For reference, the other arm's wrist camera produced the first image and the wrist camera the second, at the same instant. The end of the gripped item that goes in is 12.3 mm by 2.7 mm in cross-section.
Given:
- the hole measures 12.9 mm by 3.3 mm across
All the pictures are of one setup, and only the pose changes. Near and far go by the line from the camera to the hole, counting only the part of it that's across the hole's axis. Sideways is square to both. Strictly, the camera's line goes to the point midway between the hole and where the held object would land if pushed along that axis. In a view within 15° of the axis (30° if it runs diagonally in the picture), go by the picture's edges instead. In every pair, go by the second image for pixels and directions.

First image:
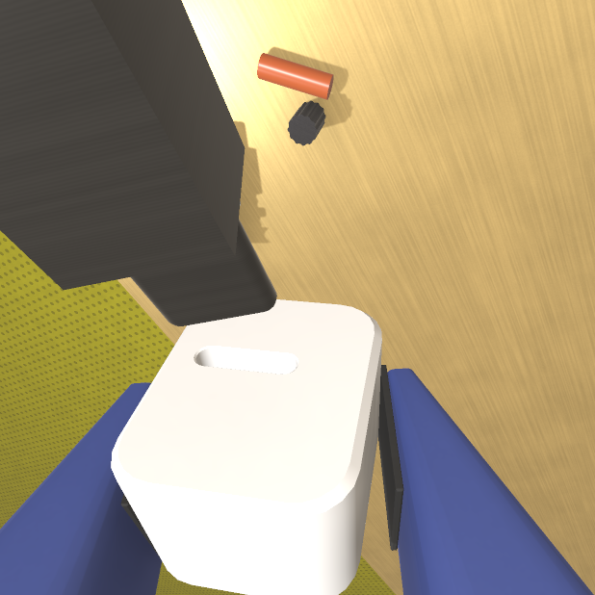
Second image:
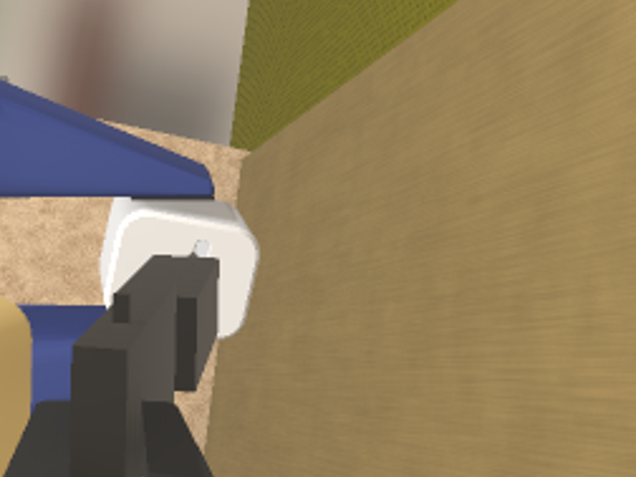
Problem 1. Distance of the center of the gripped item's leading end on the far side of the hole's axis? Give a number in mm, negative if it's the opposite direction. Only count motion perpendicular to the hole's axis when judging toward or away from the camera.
-1.6
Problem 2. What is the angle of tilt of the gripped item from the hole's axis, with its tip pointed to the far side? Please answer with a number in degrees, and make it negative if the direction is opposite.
+16
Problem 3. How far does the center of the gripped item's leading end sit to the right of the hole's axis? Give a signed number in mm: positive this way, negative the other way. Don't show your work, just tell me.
-2.2
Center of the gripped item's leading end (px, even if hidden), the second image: (192, 281)
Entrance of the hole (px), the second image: (197, 268)
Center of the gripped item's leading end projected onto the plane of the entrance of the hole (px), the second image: (186, 265)
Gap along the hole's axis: 9.8 mm

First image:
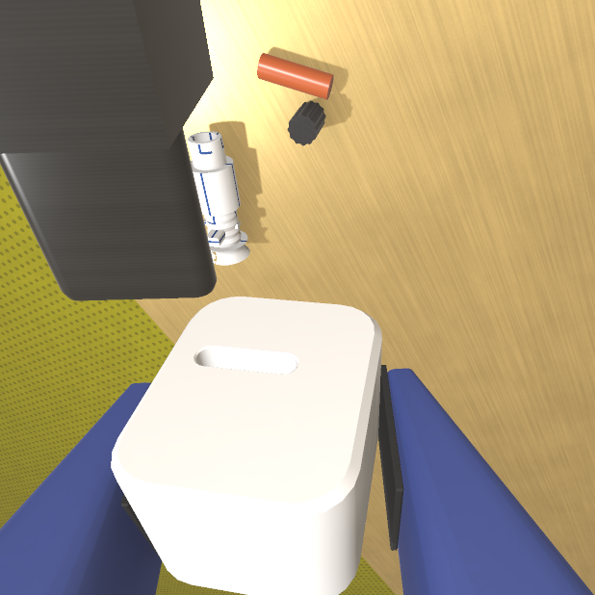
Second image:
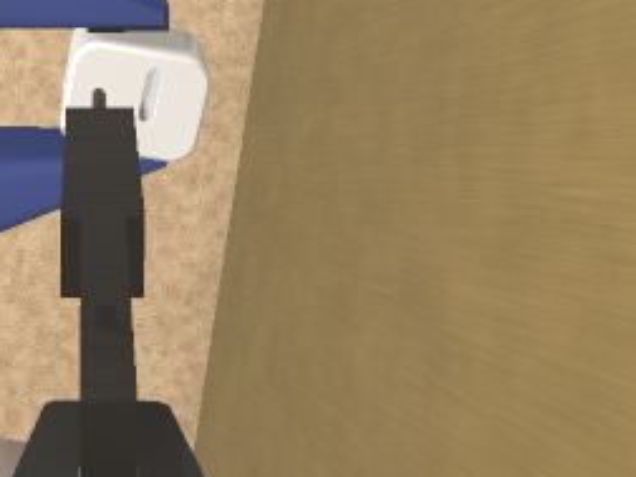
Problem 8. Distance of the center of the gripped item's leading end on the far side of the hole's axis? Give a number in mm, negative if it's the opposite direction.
-5.1
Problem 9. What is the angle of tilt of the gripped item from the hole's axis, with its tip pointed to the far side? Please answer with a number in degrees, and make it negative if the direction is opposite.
0
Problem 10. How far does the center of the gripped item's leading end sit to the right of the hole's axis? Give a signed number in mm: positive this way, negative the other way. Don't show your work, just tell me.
-11.6
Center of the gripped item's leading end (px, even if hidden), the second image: (98, 114)
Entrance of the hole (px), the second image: (150, 96)
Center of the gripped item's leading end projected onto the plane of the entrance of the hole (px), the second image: (98, 80)
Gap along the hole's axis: 19.3 mm

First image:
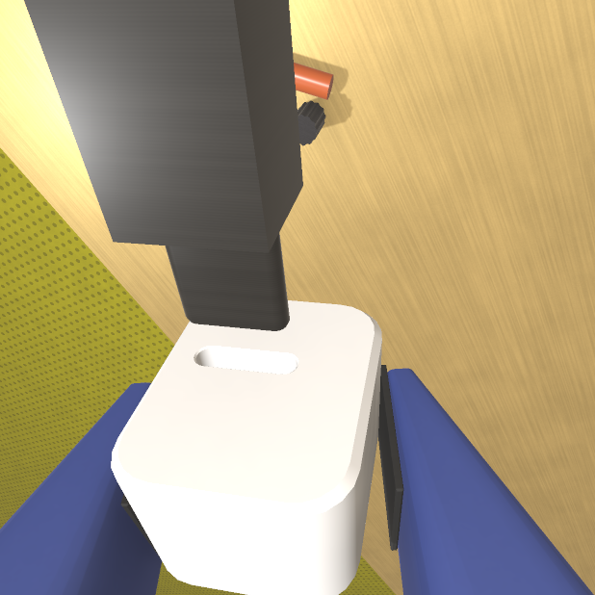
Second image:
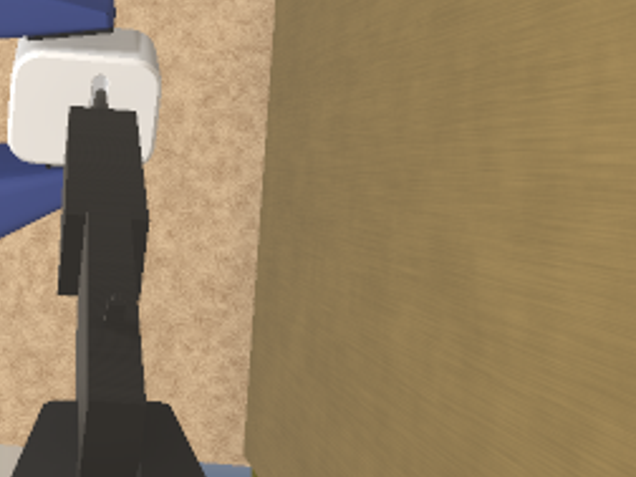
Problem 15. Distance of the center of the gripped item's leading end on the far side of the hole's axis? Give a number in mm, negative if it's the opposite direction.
0.0
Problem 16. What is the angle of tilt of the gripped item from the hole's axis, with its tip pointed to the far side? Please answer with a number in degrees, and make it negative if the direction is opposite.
0
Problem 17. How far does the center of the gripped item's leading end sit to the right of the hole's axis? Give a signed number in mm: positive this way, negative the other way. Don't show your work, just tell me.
0.0
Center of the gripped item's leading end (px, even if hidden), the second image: (98, 114)
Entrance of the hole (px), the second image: (98, 103)
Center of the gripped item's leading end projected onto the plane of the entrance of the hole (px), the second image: (98, 103)
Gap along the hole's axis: 6.2 mm

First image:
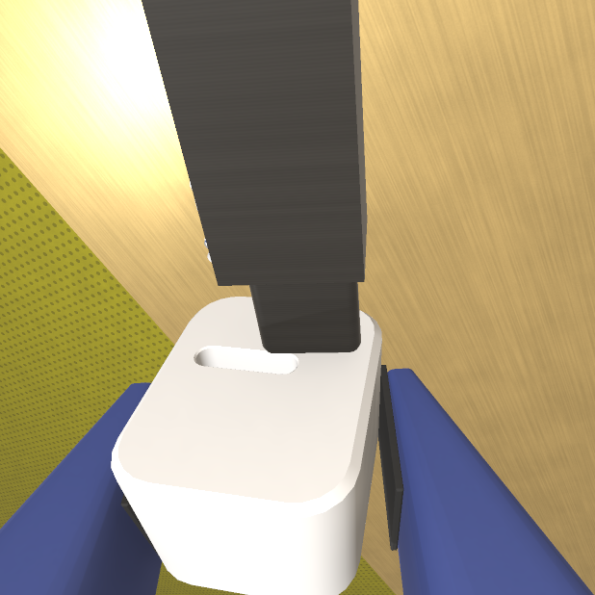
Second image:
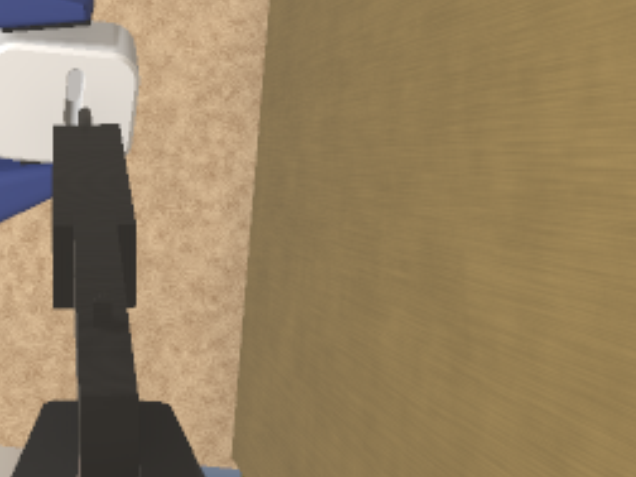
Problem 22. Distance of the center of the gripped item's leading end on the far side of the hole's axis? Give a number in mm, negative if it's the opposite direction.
+7.9
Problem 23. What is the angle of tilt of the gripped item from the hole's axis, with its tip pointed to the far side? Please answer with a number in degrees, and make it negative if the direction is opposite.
+3
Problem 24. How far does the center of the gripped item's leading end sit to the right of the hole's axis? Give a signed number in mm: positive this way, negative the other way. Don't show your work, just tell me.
+2.4
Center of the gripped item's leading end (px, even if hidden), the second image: (84, 133)
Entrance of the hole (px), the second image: (73, 97)
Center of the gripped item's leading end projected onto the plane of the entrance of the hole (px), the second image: (84, 132)
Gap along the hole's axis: 0.4 mm

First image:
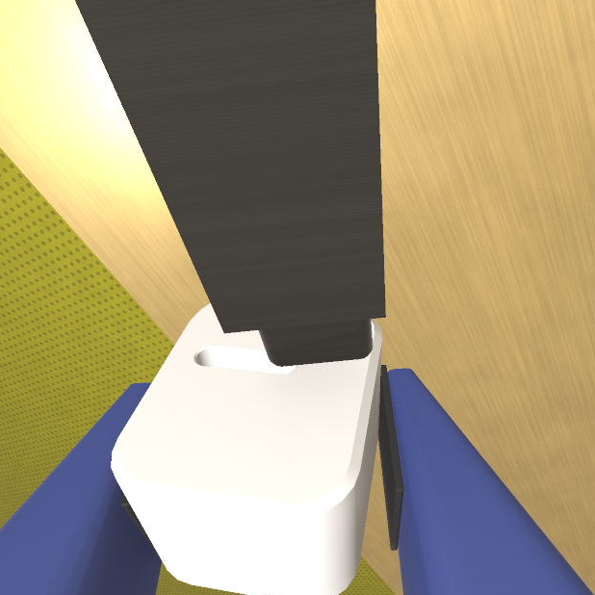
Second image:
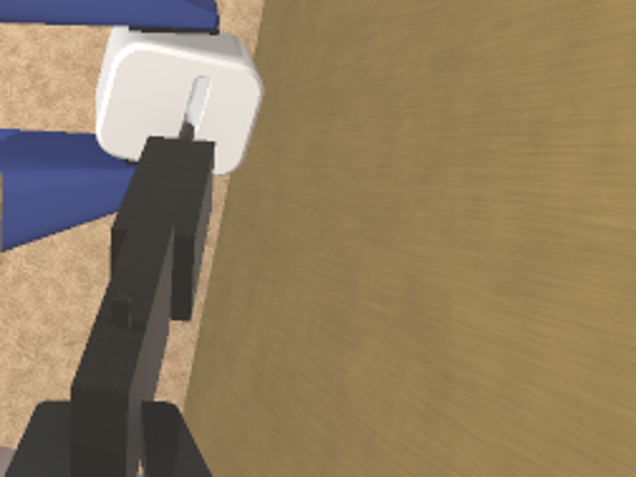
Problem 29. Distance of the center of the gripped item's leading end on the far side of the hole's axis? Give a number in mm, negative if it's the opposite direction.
+8.5
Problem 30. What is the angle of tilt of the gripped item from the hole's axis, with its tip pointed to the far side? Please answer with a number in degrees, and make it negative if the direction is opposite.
+7
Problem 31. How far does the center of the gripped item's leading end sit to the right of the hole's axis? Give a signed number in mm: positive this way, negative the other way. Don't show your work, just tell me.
-4.1
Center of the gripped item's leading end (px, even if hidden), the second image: (186, 149)
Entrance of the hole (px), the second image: (196, 104)
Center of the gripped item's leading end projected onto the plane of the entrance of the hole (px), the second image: (186, 144)
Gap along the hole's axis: 2.0 mm
